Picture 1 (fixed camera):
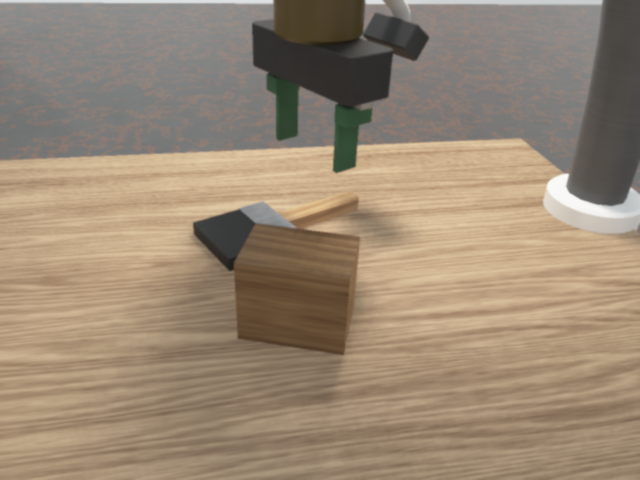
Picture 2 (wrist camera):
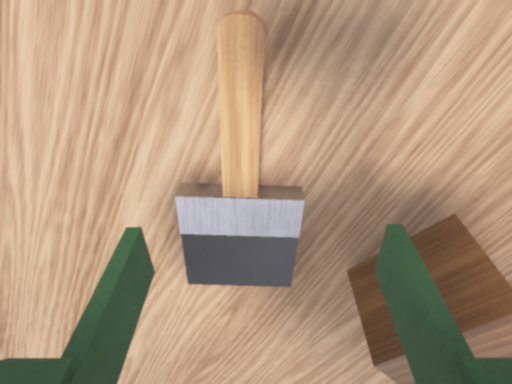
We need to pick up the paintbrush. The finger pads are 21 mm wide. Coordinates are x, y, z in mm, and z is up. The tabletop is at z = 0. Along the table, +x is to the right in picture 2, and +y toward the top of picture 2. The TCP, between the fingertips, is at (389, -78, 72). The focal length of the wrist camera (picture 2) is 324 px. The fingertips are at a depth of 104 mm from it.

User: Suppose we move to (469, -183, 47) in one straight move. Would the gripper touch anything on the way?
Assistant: Yes

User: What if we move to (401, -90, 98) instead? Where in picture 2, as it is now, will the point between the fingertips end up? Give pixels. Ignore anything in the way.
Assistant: (309, 343)

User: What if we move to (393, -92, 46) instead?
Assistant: (273, 225)
